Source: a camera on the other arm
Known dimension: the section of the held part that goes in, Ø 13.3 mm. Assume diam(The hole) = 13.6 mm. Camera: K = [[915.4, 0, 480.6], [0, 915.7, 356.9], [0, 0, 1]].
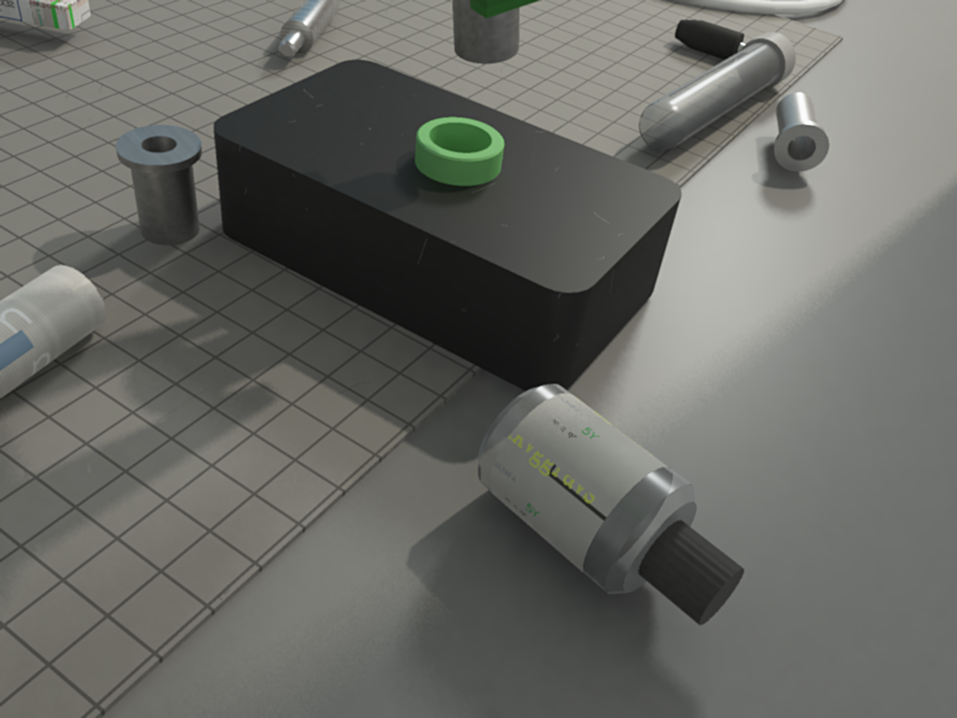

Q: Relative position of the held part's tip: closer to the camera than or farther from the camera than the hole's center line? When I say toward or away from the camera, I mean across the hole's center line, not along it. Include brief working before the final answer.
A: Bottom at [486, 47], hole at [460, 137]
Gap along the axis ≈ 19.2 mm
Pushed straight in, it lands at [476, 133]
Its miss has a component of 5.7 px farther from the camera
Scale that way ≈ 2.2 px/mm
Offset = 5.7 / 2.2 = 2.6 mm
Final answer: Farther
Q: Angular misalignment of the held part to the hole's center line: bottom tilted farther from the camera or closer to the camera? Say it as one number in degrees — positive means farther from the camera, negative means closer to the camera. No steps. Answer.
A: 5
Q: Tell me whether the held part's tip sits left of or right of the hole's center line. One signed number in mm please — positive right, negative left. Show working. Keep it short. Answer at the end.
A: Bottom at [486, 47], hole at [460, 137]
Gap along the axis ≈ 19.2 mm
Pushed straight in, it lands at [476, 133]
Its miss has a component of 15.5 px right
Scale that way ≈ 4.63 px/mm
Offset = 15.5 / 4.63 = 3.3 mm
Final answer: 3.3
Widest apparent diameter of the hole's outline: 63 px
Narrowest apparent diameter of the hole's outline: 30 px
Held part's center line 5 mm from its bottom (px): [486, 24]
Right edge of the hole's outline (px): [492, 141]
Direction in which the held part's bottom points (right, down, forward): [0.02, 0.70, 0.72]
